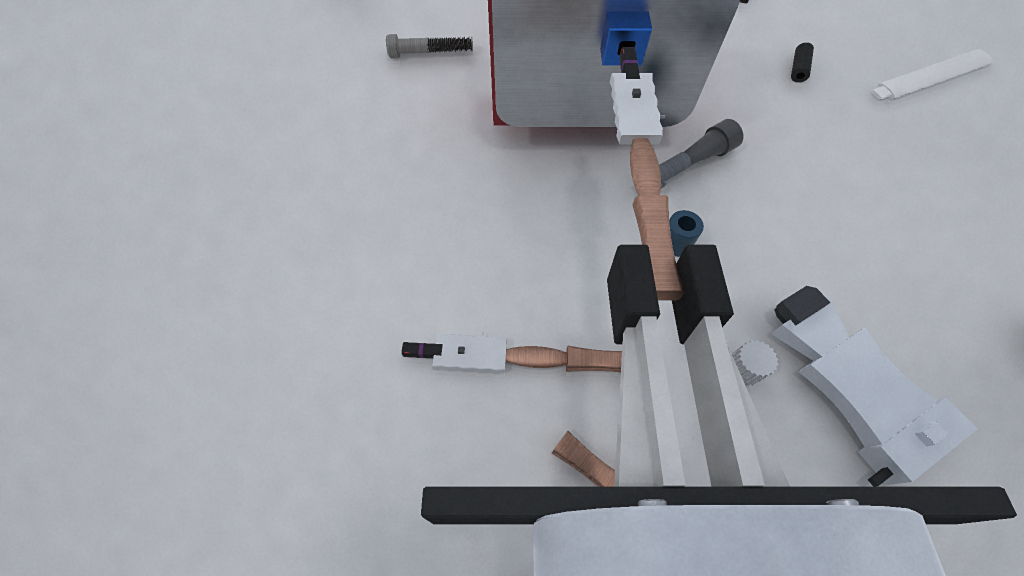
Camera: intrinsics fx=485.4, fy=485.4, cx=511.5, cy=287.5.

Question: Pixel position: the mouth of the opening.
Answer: (626, 48)
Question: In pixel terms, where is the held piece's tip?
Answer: (627, 53)
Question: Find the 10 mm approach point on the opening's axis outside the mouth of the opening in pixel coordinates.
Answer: (629, 66)
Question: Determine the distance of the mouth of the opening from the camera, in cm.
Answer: 20.7 cm
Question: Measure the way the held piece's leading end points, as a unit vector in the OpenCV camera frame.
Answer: [0.00, -0.89, 0.45]
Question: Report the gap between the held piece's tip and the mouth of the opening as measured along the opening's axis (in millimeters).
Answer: 5
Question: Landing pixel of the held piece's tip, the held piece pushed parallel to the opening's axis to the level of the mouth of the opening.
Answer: (625, 43)
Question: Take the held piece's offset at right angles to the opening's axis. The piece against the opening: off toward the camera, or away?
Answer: toward the camera
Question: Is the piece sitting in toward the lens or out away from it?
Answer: in
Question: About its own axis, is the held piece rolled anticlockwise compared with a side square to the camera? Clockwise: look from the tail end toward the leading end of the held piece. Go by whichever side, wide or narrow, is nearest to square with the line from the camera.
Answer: no
